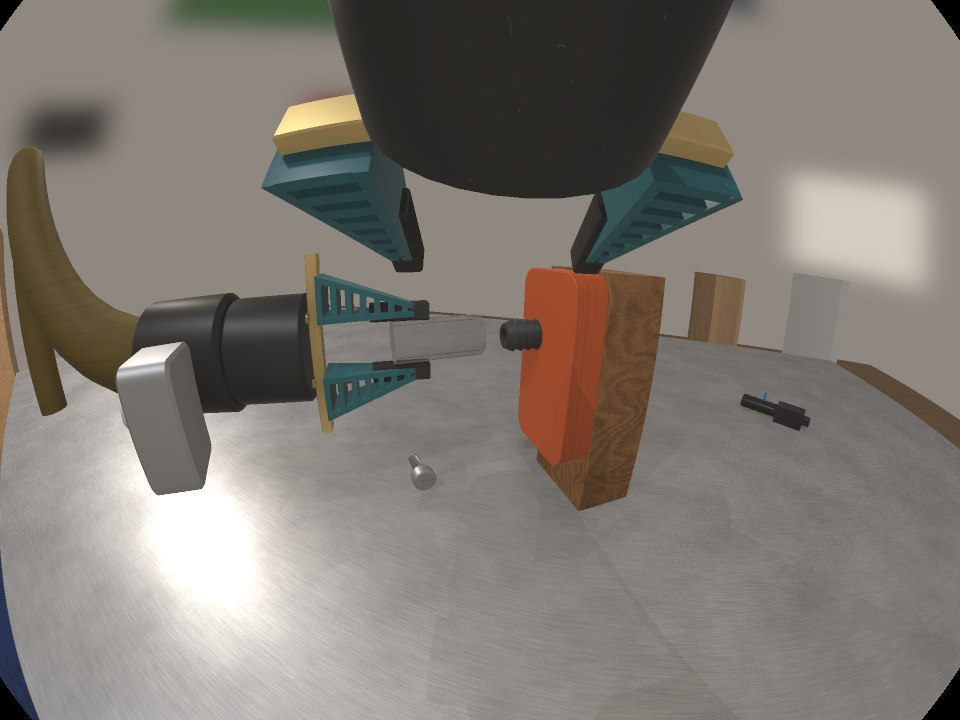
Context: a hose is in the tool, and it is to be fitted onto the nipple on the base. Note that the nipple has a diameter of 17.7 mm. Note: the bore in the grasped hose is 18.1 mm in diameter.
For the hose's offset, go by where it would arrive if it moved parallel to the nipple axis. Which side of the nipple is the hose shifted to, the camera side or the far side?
The far side, 10.0 mm.

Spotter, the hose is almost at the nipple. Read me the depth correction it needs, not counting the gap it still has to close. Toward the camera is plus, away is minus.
+10.0 mm
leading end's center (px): (479, 334)

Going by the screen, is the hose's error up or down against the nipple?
The error is up on the screen.
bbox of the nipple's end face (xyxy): [499, 323, 508, 348]

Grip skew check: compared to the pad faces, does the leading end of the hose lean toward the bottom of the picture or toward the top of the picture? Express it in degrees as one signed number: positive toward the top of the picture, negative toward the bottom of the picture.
1
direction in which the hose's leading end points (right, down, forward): [0.94, -0.11, 0.33]
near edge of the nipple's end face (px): (508, 335)

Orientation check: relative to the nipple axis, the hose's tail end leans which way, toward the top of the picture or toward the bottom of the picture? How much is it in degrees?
down, 2°

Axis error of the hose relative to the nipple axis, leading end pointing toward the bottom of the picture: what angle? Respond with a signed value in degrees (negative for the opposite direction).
-2
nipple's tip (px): (503, 335)
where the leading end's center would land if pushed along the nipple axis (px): (497, 333)

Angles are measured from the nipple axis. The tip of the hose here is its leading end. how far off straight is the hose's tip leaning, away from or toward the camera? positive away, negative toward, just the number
+4°

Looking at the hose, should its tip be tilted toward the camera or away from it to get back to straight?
toward
